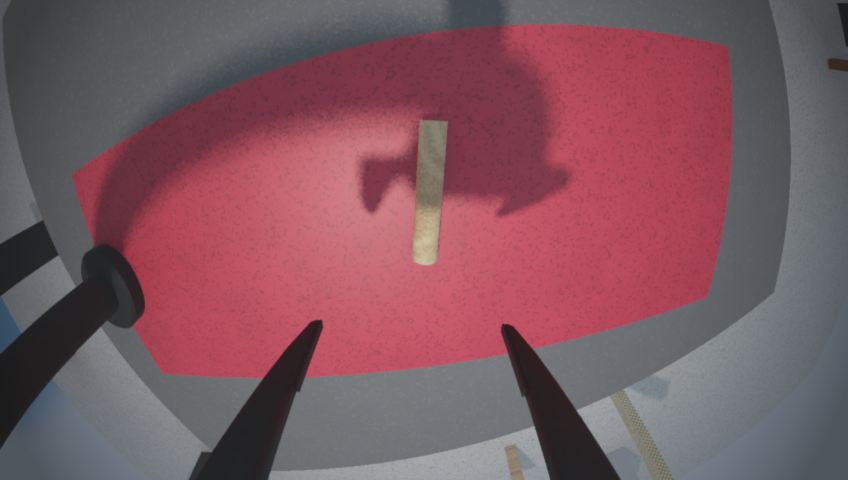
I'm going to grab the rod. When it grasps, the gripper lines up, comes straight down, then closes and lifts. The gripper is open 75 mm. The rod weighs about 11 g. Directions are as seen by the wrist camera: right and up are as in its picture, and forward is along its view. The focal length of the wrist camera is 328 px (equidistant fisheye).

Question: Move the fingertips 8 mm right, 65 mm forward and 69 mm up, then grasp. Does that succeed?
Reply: Yes

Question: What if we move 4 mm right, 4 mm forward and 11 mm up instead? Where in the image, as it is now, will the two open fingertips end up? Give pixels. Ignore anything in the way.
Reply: [332, 295] and [508, 299]

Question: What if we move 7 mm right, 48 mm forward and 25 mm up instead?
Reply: [360, 258] and [495, 261]

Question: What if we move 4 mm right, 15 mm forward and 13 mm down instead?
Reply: [342, 342] and [501, 345]

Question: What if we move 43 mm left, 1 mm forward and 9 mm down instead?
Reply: [240, 333] and [400, 347]

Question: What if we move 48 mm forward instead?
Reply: [348, 302] and [481, 305]

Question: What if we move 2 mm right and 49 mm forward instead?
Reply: [352, 302] and [485, 305]

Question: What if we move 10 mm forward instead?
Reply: [329, 318] and [496, 321]

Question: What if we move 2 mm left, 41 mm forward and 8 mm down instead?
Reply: [341, 318] and [479, 321]
